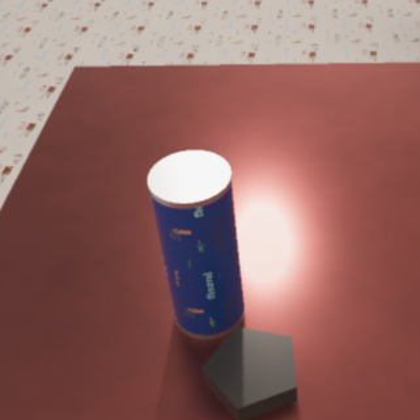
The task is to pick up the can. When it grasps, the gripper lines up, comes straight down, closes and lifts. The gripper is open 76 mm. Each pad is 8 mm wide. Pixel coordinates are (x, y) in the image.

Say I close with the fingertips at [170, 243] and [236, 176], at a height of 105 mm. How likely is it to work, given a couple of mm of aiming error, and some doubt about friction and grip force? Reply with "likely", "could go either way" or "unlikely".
likely
